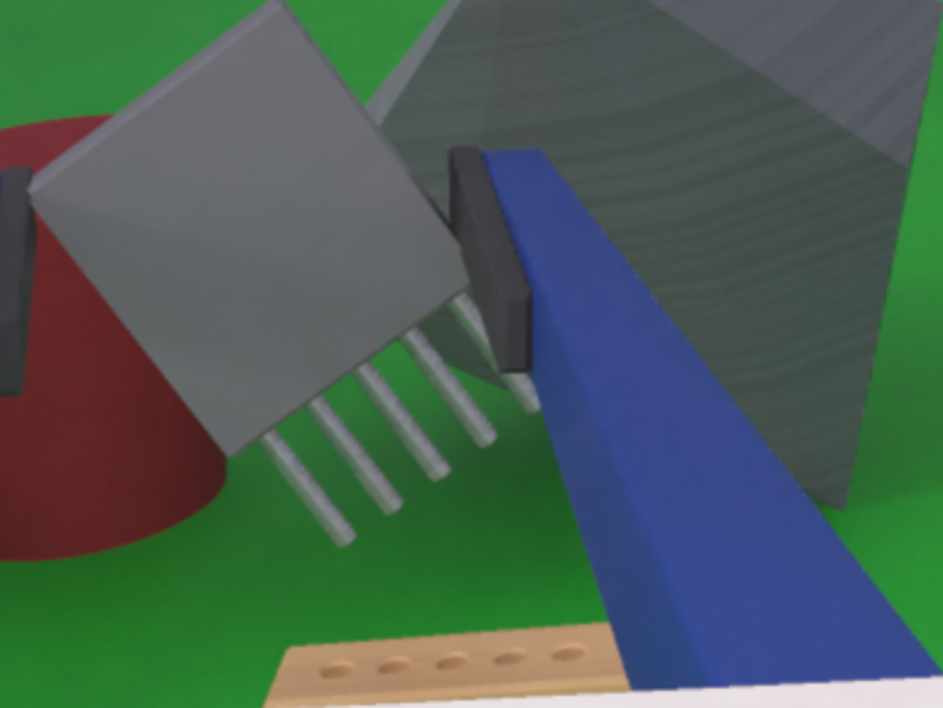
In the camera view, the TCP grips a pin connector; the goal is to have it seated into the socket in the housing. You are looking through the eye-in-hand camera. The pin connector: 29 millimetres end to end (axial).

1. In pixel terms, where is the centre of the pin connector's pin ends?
(441,474)
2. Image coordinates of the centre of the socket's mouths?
(451,660)
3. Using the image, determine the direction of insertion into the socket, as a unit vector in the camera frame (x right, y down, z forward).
[0.18, 0.92, 0.34]
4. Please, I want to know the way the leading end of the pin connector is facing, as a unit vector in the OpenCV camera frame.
[0.60, 0.77, 0.20]
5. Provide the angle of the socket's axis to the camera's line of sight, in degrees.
64°
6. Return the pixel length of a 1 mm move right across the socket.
16.9
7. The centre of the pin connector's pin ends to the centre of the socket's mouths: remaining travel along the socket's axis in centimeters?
0.9 cm
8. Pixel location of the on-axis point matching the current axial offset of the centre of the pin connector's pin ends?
(426,518)
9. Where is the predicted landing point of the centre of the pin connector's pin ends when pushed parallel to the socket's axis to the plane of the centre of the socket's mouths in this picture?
(465,613)
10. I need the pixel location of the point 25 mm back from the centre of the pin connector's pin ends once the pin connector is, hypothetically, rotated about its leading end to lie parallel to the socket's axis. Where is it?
(372,75)
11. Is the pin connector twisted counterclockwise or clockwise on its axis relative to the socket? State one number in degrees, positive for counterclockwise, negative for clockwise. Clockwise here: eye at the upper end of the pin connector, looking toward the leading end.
14
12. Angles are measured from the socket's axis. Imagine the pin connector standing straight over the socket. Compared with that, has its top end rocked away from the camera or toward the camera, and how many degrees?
Away from the camera, 5 degrees.
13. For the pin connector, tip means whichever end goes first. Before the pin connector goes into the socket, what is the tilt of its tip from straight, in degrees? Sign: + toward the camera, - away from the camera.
+5°
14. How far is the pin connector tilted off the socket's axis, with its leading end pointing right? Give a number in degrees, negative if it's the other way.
26
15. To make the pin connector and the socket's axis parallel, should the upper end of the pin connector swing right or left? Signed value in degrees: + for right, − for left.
26
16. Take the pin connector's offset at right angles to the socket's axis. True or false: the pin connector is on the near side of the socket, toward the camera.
False
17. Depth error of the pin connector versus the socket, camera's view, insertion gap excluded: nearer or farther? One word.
farther
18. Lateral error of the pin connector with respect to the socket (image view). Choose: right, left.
Right
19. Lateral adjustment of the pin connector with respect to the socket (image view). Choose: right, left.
Left
